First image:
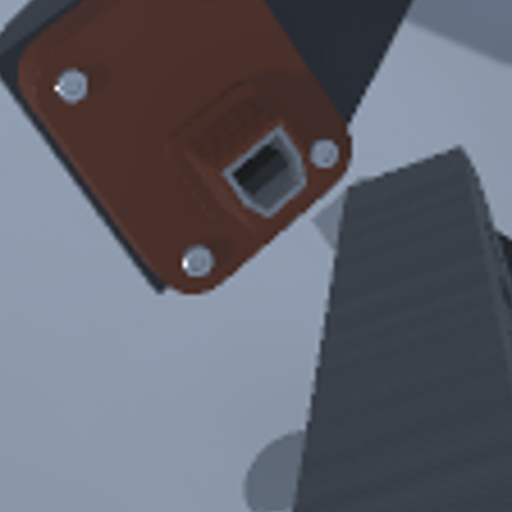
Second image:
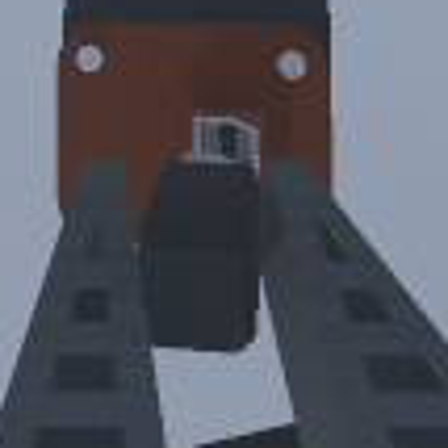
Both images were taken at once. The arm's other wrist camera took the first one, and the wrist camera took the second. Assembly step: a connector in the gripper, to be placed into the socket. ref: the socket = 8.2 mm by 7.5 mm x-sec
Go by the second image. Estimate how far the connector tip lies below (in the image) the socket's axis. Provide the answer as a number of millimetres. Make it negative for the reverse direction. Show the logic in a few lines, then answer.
Tip at (214, 185), socket at (226, 151)
Gap along the axis ≈ 24.9 mm
Pushed straight in, it lands at (221, 146)
Its miss has a component of 4.9 px toward the top of the picture
Scale that way ≈ 6.92 px/mm
Offset = 4.9 / 6.92 = 0.7 mm
=> -0.7
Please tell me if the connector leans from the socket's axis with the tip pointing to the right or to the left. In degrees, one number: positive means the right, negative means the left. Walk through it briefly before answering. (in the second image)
Tip at (214, 185)
30 mm back along its center line: (201, 257)
If it were straight, that would be at (200, 252)
The difference has a component of 0.2 px to the right
At about 9.91 px/mm, that's 0.2 / 9.91 = 0.0 mm
Its back end leans asin(0.0 / 30) = 0° that way
=> 0
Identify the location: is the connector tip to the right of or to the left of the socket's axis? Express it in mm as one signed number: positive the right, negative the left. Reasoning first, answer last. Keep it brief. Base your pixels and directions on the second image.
Tip at (214, 185), socket at (226, 151)
Gap along the axis ≈ 24.9 mm
Pushed straight in, it lands at (221, 146)
Its miss has a component of 4.4 px to the left
Scale that way ≈ 6.92 px/mm
Offset = 4.4 / 6.92 = 0.6 mm
=> -0.6
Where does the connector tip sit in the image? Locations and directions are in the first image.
(352, 220)
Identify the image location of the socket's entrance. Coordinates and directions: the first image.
(269, 175)
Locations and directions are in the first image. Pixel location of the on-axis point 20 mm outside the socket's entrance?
(333, 216)
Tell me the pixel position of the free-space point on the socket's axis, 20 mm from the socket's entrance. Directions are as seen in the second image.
(220, 182)
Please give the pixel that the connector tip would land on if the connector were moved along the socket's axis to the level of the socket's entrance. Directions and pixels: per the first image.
(270, 168)
